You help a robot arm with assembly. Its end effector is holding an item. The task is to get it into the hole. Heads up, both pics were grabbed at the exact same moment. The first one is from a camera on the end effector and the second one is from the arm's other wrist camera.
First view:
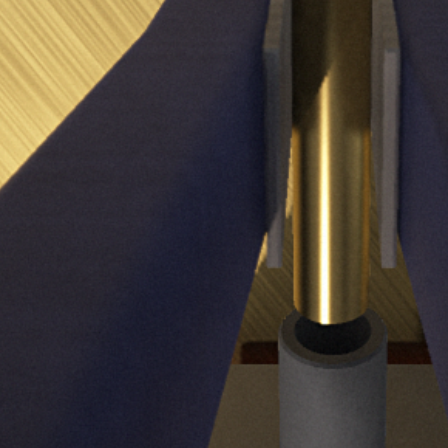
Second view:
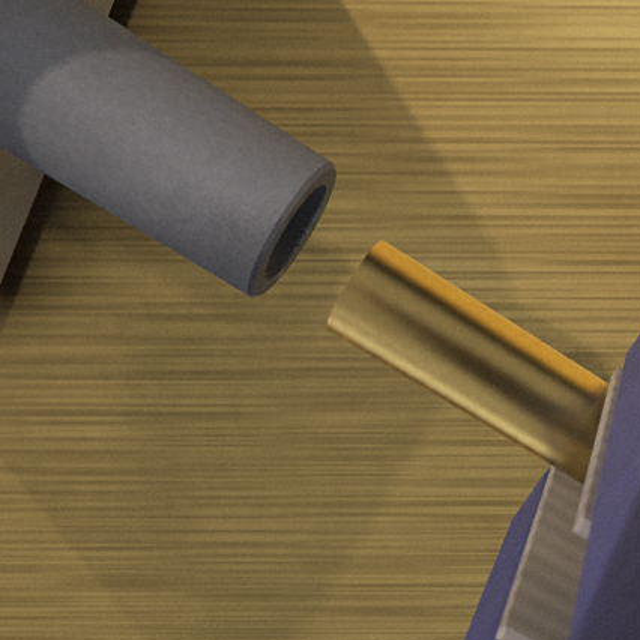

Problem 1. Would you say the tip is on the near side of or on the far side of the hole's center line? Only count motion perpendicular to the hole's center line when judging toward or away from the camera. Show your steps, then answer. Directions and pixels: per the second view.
The second view: tip at (354, 285), hole at (296, 232)
The first view: tip at (331, 299), hole at (332, 329)
Let g be the gap along the axis, d the offset away from the second view's camera, and s the offset downward in the second view
s ≈ 1.2 mm
In the second view it looks 6.2 mm out along the axis: 0.98 g + 0.18 d = 6.2
In the first view it looks 3.4 mm out along the axis: 0.8 g + 0.55 d - 0.22 s = 3.4
Solving: g = 7.0 mm, d = -3.5 mm
Final answer: near side

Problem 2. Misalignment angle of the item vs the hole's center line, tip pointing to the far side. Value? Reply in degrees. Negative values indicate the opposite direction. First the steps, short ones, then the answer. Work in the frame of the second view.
If it were straight, the item would be seen about 83° from end-on
It's seen about 83° from end-on
Its back end leans 83 - 83 = 0°
Final answer: 0
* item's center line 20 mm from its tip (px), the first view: (331, 153)
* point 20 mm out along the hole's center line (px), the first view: (332, 190)
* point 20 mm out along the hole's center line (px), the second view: (492, 355)
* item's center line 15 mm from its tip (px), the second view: (503, 377)
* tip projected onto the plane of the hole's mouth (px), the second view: (282, 240)
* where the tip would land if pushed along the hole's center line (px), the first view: (331, 347)

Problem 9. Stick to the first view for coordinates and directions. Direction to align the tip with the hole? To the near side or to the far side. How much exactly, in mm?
far side, 3.5 mm
